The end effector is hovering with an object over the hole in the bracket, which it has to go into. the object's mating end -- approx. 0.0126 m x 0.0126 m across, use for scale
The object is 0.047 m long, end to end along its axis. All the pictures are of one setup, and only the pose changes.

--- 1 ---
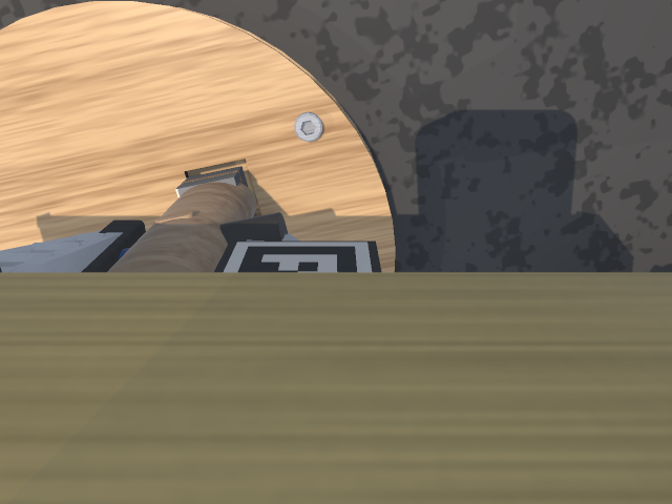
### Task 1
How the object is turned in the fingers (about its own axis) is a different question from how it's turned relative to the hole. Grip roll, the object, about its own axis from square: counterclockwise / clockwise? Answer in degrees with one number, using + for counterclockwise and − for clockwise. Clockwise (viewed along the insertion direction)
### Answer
12

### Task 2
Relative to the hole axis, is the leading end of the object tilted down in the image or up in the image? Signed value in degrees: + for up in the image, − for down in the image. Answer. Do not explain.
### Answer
0

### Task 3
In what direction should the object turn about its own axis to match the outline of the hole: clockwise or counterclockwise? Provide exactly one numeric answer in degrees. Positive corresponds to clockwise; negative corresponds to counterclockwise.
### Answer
0
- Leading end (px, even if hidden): (223, 197)

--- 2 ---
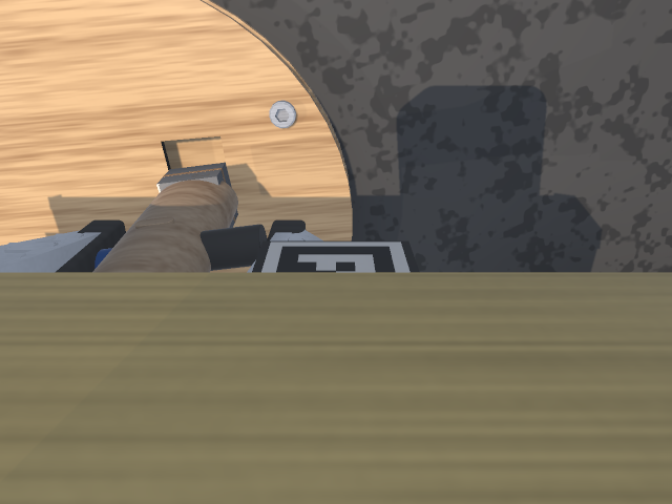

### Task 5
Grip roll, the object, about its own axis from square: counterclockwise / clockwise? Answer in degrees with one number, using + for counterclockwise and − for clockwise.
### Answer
7

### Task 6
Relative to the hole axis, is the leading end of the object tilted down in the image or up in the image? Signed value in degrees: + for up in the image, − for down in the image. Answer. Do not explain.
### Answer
0

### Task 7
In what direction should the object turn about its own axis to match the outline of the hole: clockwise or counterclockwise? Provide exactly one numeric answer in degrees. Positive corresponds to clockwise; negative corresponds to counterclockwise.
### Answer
3
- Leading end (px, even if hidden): (205, 191)
